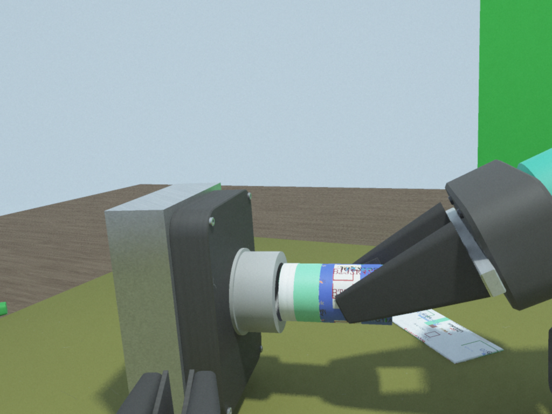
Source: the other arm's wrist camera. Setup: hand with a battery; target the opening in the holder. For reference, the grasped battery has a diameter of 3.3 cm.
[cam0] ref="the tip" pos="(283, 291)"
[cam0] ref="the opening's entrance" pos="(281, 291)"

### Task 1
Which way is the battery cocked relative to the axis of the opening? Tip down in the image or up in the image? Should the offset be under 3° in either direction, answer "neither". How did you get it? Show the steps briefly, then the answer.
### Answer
Tip at (283, 291)
30 mm back along its center line: (335, 293)
If it were straight, that would be at (335, 292)
The difference has a component of 0.3 px down in the image
At about 1.79 px/mm, that's 0.3 / 1.79 = 0.2 mm
Its back end leans asin(0.2 / 30) = 0° that way
Final answer: neither

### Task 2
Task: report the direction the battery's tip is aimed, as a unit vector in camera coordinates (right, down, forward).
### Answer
[-0.97, 0.01, 0.23]

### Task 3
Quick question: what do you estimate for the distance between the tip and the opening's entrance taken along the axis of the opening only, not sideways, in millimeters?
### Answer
1.5 mm

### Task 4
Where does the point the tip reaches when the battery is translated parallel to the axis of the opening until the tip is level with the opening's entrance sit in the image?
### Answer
(281, 291)
